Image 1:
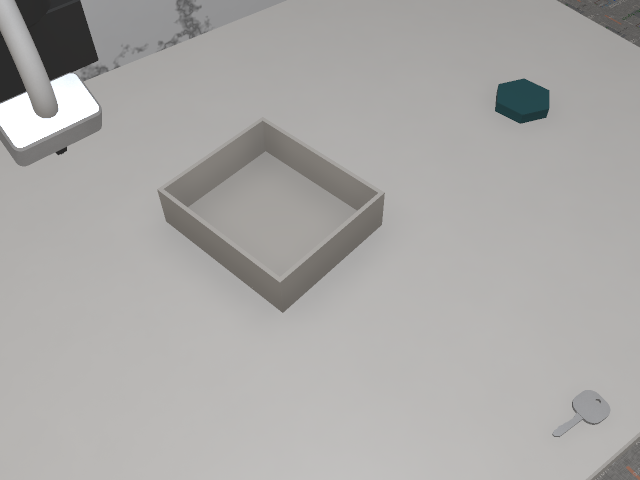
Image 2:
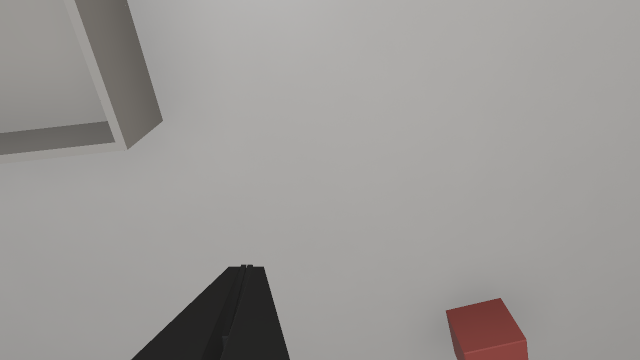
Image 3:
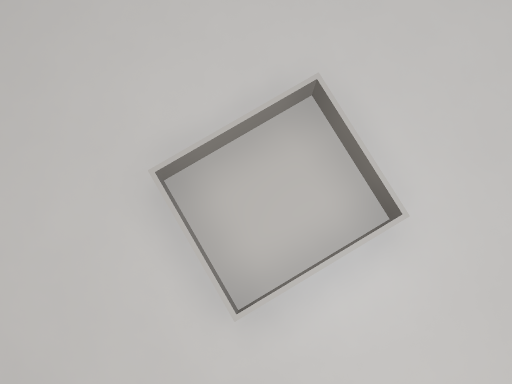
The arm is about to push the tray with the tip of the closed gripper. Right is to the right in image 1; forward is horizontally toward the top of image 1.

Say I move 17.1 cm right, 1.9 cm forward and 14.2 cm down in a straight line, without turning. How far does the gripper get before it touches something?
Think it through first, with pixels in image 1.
Path of the gripper's tip: [57, 148] to [294, 247]
Height above the table: 13.5 cm to -0.8 cm
After 20.7 cm, a finger hits the tray at [285, 246].
Answer: About 20.7 cm
